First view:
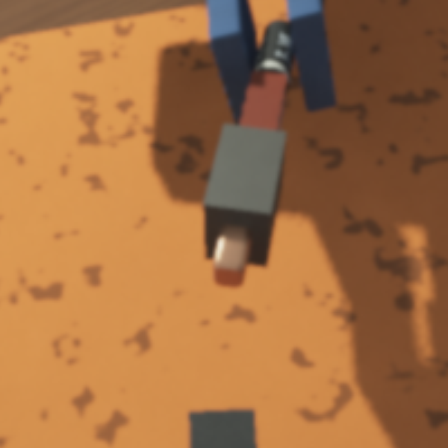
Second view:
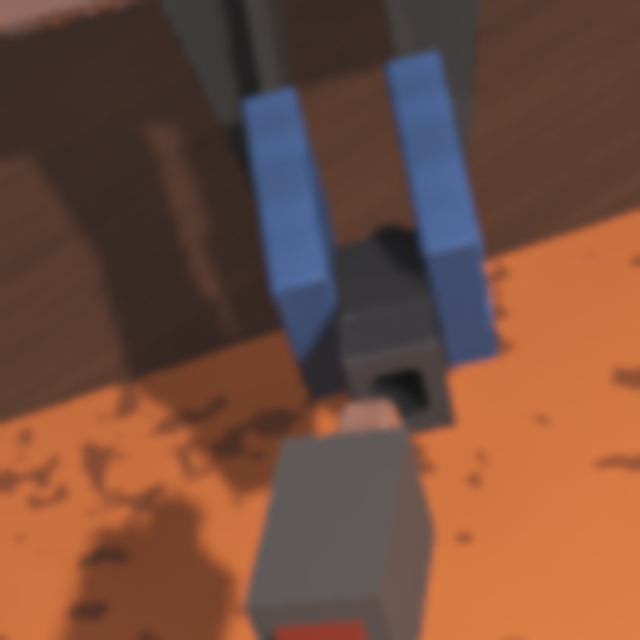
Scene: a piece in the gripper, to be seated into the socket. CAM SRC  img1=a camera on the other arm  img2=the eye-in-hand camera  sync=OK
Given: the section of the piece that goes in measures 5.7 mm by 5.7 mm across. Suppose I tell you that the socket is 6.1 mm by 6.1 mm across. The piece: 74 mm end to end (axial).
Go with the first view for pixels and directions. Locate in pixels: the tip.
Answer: (227, 278)
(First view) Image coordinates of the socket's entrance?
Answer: (222, 422)
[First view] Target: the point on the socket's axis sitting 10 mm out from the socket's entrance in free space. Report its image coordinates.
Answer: (219, 373)
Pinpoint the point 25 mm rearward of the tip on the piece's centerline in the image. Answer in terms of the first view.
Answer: (248, 183)
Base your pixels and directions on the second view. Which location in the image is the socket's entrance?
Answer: (400, 395)
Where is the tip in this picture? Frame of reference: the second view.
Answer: (373, 419)
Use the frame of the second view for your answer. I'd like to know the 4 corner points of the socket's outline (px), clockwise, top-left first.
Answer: (369, 378), (420, 366), (430, 412), (380, 424)
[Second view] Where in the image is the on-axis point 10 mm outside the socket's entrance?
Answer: (406, 438)
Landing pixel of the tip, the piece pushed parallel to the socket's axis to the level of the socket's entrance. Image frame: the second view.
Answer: (361, 317)
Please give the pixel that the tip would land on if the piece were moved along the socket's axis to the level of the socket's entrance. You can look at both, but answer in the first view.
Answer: (234, 395)
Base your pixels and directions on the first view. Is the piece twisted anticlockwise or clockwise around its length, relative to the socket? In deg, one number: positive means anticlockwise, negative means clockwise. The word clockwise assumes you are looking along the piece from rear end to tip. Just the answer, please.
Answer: 0
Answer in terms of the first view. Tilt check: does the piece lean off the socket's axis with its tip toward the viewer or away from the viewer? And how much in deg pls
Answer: Toward, 8°
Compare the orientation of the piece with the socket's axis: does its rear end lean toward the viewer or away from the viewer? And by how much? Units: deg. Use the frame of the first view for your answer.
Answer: Away, 8°
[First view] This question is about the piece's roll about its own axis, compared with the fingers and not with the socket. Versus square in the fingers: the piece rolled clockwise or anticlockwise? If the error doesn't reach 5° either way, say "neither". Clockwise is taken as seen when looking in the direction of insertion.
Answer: Anticlockwise
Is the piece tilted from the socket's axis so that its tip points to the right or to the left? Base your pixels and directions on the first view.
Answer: Left
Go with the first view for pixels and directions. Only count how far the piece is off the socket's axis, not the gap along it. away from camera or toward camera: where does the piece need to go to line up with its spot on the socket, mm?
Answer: away from camera, 10.6 mm
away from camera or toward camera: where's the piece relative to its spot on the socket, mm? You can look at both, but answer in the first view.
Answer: toward camera, 10.6 mm
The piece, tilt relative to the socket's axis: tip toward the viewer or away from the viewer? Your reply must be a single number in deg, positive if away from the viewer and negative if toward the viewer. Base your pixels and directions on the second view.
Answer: -9
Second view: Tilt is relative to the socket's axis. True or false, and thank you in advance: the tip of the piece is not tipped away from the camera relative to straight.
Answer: True
